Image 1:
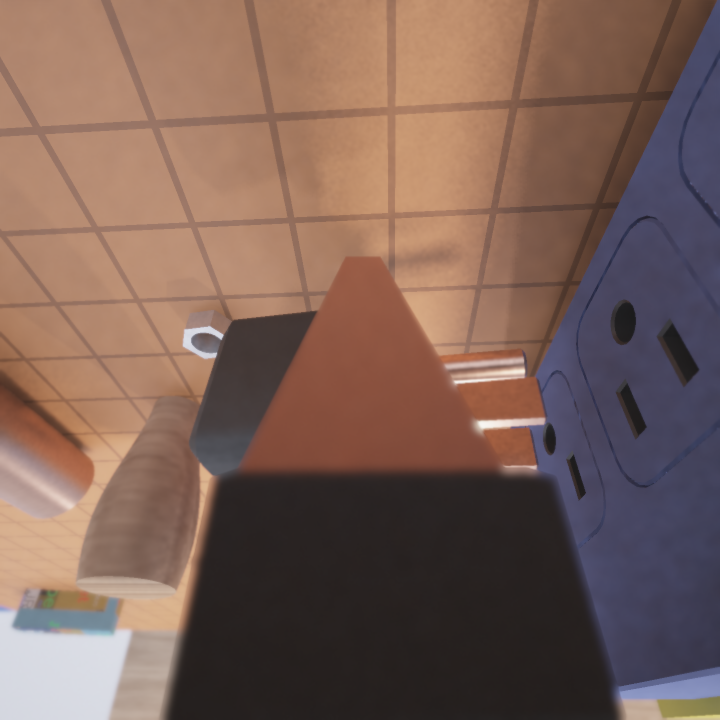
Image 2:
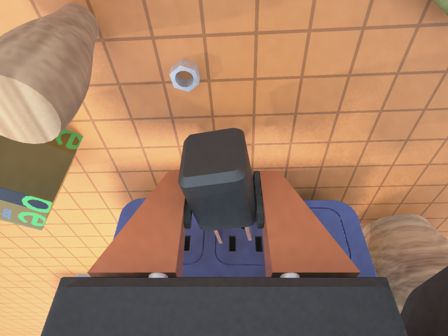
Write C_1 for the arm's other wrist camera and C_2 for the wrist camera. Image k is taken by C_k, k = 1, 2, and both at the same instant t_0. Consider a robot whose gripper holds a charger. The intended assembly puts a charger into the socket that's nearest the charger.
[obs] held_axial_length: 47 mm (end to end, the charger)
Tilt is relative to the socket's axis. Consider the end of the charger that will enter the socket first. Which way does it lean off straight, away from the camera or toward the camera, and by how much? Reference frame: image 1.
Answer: Toward the camera, 11°
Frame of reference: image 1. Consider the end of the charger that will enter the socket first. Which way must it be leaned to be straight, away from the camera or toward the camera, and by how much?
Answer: Away from the camera, 11°
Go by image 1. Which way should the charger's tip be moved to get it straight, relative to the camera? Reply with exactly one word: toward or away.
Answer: away
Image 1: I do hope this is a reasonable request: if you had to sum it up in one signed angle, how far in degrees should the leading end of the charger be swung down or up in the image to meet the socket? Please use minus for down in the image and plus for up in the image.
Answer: -5°
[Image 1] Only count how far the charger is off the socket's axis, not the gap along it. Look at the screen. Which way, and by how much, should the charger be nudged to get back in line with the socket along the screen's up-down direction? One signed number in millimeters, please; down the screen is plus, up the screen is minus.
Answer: -6.0 mm
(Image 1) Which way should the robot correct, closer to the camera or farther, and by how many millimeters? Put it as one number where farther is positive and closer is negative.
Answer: -2.2 mm
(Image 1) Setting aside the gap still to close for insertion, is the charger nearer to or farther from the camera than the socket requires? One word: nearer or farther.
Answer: farther
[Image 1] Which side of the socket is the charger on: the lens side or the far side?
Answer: the far side
